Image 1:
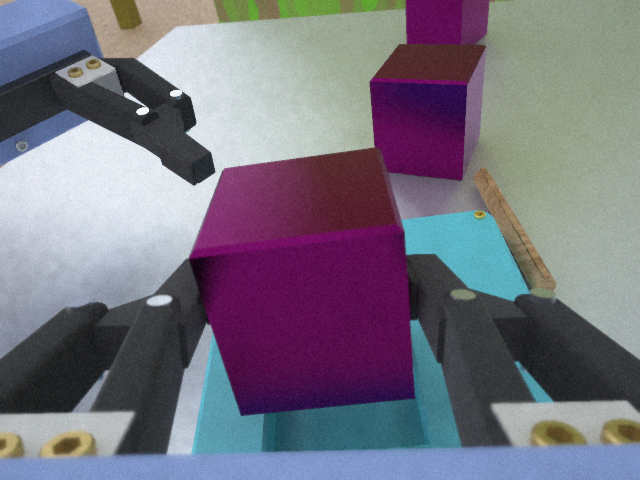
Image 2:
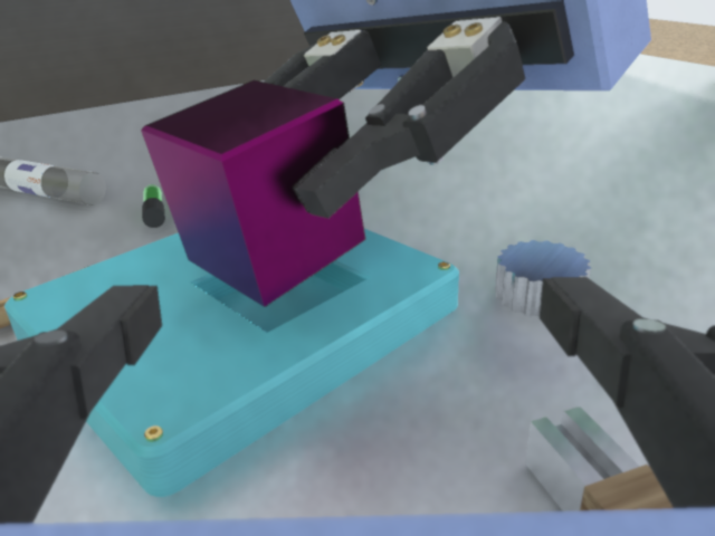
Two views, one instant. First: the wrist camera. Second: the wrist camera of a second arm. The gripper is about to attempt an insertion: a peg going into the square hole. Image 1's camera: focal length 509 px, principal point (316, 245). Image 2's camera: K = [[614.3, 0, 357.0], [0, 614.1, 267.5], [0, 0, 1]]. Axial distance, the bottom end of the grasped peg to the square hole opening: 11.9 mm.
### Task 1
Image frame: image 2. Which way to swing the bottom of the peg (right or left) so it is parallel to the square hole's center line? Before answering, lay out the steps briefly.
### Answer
Bottom at (276, 253)
30 mm back along its center line: (255, 170)
If it were straight, that would be at (266, 165)
The difference has a component of 11.6 px left
At about 3.37 px/mm, that's 11.6 / 3.37 = 3.4 mm
Its top leans asin(3.4 / 30) = 7° that way, so its bottom points right
Answer: left
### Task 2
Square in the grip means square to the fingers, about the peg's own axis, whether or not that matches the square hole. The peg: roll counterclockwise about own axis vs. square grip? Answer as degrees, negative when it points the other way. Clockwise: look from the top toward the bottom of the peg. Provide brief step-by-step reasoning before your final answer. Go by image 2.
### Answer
Across its bottom, its midline runs from (227, 283) to (321, 225)
Square in the fingers, that would run from (228, 283) to (320, 225)
So it's rolled about 1° clockwise
Answer: -1
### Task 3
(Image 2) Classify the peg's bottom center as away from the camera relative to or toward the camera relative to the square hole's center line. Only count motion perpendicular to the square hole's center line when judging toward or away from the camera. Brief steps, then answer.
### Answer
Image 2: bottom at (276, 253), square hole at (280, 279)
Image 1: bottom at (326, 349), square hole at (341, 379)
Let g be the gap along the axis, d the offset away from image 2's camera, and s the offset to the right in image 2
s ≈ 0.0 mm
In image 2 it looks 8.7 mm out along the axis: 0.87 g + 0.5 d = 8.7
In image 1 it looks 8.6 mm out along the axis: 0.58 g - 0.53 d - 0.62 s = 8.6
Solving: g = 11.9 mm, d = -3.2 mm
Answer: toward
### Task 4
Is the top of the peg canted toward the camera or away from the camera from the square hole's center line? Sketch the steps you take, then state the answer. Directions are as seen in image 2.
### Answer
Bottom at (276, 253)
30 mm back along its center line: (255, 170)
If it were straight, that would be at (266, 165)
The difference has a component of 2.8 px toward the camera
At about 1.13 px/mm, that's 2.8 / 1.13 = 2.5 mm
Its top leans asin(2.5 / 30) = 5° that way, so its bottom points away from the camera
Answer: toward
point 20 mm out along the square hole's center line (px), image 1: (332, 334)
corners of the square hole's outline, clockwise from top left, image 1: (272, 331), (404, 316), (429, 442), (264, 457)
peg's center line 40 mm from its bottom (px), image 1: (302, 223)
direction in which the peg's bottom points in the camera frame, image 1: [0.14, 0.84, 0.52]
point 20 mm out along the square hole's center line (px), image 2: (273, 226)
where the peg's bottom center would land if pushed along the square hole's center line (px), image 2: (280, 284)
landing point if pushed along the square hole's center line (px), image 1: (331, 375)
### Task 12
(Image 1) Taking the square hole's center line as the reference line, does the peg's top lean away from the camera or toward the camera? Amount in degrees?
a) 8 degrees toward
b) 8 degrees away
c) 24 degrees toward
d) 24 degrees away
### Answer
b
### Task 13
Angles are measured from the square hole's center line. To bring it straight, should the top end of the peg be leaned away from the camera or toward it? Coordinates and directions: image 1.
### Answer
Lean it 8 degrees toward the camera.
